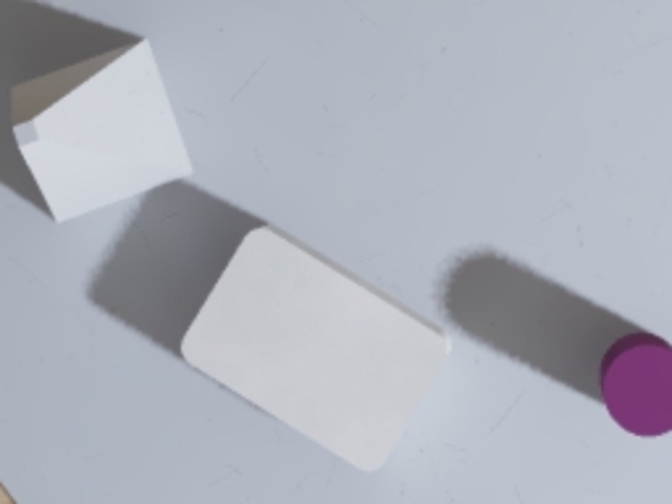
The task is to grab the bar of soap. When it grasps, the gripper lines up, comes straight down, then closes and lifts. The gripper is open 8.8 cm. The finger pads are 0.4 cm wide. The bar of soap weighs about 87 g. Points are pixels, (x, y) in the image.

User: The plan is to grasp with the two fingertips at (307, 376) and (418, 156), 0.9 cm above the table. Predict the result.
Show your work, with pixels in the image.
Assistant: Way in: a finger hits the bar of soap at (295, 380).
Answer: A finger hits the bar of soap on the way in.
